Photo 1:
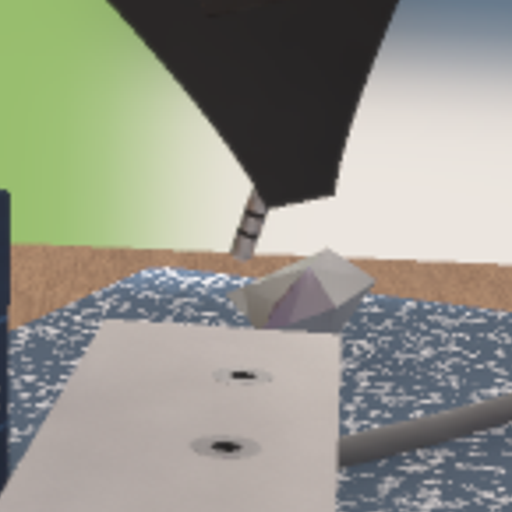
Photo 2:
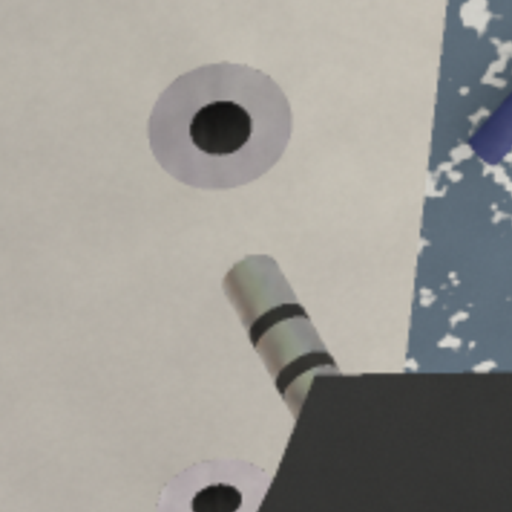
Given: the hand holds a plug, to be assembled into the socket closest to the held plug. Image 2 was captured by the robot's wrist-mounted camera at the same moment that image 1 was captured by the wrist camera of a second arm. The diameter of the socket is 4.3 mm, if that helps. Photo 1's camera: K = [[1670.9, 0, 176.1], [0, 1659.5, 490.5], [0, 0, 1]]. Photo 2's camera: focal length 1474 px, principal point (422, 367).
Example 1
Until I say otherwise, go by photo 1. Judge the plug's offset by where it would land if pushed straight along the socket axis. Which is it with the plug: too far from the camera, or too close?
Too far from the camera, 1.8 mm.
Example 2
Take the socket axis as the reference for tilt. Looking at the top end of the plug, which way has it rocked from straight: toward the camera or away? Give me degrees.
Toward the camera, 16°
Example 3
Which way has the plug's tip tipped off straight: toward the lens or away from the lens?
Away from the lens, by 16°.
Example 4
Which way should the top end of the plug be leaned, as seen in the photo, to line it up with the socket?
Left
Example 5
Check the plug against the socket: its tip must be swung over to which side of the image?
Right
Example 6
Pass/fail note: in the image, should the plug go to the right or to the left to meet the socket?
To the right
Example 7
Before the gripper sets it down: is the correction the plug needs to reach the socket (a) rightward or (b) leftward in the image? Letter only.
a
